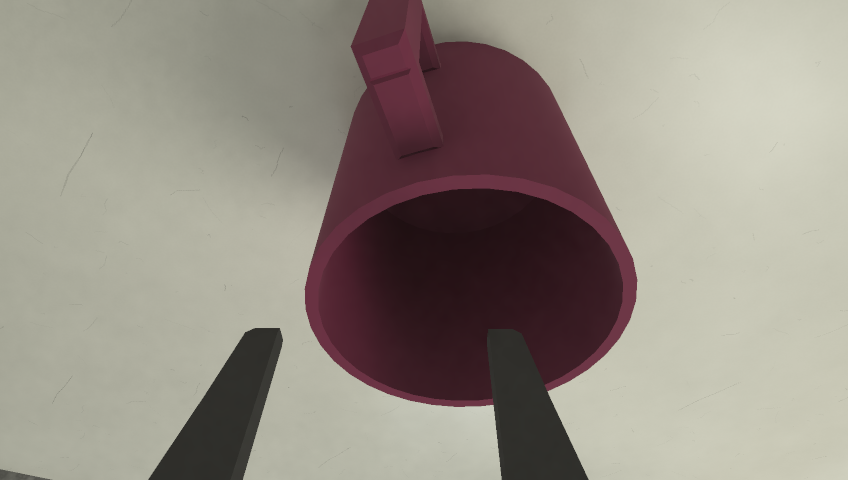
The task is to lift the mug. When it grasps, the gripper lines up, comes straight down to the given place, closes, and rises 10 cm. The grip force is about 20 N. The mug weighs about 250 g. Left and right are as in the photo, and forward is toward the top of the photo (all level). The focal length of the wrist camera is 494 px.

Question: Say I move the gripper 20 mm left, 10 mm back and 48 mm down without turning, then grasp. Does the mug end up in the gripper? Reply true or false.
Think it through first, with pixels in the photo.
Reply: Open fingertips: [258, 233] and [404, 233]
Their height above the table: 64 mm
Way in: clear.
The fingers overlap it by 27 mm from their tips.
Width at the pads: 3 mm
Once gripped, the pads press on it head-on.
Weight: about 250 g
Center of mass: [455, 189], 40 mm horizontally from the middle of where it's gripped
The pads can hold that.
Answer: true

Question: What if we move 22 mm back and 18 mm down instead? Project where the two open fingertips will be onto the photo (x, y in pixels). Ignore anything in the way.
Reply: [311, 334] and [475, 335]

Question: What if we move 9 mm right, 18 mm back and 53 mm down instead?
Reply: [357, 246] and [495, 246]
